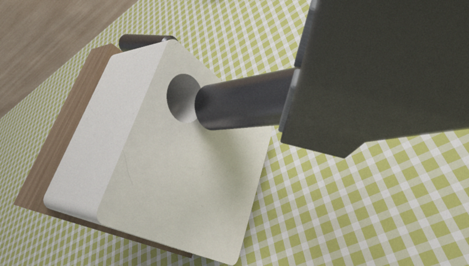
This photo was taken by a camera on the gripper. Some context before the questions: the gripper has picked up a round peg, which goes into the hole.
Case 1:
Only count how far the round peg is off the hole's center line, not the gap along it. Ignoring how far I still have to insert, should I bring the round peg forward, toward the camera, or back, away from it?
I should bring it forward.
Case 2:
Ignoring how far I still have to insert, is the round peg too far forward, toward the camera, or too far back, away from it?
It's too far back.
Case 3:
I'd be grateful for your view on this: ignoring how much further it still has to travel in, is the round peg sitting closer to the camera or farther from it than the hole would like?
farther
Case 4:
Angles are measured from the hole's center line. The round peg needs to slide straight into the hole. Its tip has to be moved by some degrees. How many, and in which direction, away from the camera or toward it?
2 degrees, toward the camera.
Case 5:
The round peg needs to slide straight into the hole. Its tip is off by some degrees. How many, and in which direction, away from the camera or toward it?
2 degrees, away from the camera.
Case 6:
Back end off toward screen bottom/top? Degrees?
Toward screen top, 3°
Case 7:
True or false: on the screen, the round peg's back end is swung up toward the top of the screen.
True
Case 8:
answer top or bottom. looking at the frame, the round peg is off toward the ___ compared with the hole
bottom
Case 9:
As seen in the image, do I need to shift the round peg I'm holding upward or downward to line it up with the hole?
upward
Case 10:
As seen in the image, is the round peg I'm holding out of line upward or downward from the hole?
downward
